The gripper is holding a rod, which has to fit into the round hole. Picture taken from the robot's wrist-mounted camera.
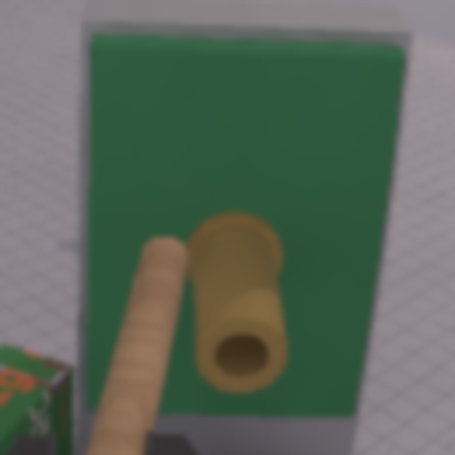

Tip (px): (165, 256)
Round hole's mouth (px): (241, 357)
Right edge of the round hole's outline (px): (268, 355)
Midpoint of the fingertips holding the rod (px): (100, 450)
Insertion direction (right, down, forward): [0.10, -0.37, 0.93]
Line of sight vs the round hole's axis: 35°
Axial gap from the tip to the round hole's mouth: 7.5 mm
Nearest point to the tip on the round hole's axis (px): (243, 379)
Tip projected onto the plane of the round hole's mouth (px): (165, 236)
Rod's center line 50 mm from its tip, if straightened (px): (159, 436)
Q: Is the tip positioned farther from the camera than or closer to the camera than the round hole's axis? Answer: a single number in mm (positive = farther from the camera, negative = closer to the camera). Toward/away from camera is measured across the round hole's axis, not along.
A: -27.2
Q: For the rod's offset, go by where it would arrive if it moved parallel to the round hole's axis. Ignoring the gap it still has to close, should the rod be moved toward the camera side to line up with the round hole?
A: No
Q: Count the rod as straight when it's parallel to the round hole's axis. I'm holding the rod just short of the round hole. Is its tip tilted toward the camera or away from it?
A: Toward the camera.
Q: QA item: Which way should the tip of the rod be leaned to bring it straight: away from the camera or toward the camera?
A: The tip should be leaned 2° away from the camera.
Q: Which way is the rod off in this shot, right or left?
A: It's off to the left.
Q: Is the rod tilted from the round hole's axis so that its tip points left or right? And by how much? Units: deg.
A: Right, 7°
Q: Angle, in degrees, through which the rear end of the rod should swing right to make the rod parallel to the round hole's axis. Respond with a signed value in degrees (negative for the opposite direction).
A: +7
